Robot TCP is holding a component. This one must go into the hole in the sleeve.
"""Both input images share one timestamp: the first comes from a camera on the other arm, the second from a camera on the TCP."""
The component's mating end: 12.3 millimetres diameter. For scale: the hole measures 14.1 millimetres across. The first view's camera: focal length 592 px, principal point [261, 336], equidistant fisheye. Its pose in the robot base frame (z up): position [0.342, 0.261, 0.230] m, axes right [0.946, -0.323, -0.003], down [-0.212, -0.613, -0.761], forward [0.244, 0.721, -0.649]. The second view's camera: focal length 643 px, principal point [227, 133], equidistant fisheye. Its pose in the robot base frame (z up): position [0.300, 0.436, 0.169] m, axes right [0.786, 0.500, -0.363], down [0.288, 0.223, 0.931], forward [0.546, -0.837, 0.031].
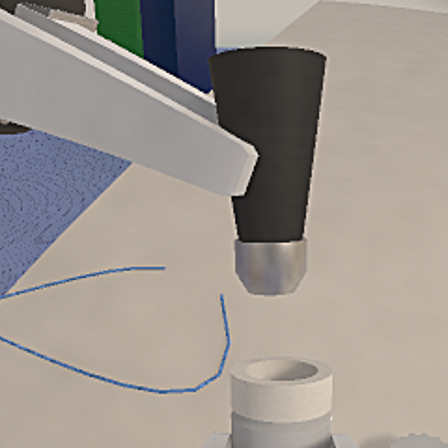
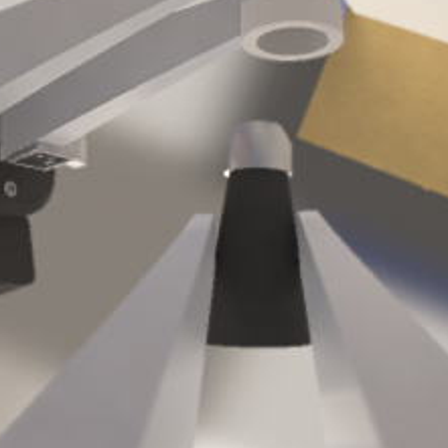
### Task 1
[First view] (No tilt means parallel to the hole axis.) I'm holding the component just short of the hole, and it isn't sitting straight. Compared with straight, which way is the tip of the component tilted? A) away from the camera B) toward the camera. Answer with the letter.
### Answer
A
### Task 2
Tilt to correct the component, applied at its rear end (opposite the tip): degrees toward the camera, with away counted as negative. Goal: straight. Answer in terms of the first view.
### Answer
-2°
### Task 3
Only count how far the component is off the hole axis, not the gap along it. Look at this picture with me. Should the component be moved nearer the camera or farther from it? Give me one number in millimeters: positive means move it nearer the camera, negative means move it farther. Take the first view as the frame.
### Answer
-7.0 mm
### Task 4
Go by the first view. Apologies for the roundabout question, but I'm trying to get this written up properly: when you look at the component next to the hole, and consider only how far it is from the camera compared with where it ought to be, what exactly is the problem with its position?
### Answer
It's too close to the camera
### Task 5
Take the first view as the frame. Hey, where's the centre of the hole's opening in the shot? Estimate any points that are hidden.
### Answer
[281, 369]
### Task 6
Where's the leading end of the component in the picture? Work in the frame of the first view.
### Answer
[271, 291]
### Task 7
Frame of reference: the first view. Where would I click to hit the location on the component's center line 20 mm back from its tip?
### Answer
[269, 174]
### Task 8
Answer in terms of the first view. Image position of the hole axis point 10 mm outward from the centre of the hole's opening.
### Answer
[281, 318]
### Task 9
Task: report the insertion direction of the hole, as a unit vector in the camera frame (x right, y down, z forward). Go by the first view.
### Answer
[0.00, 0.97, 0.23]
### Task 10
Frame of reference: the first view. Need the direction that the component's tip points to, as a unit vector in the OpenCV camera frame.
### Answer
[0.02, 0.97, 0.25]
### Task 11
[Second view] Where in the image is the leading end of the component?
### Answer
[258, 127]
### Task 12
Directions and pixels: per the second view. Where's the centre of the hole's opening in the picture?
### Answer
[292, 42]
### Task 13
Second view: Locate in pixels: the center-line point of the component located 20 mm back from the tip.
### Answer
[257, 234]
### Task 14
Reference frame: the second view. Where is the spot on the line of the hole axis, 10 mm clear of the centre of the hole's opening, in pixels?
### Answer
[295, 91]
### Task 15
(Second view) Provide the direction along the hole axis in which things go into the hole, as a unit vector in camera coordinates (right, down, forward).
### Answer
[-0.01, -0.97, 0.25]
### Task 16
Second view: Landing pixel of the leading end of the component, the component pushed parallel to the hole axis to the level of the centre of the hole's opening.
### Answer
[256, 46]
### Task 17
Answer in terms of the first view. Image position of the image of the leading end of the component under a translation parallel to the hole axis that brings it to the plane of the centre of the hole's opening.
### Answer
[271, 380]
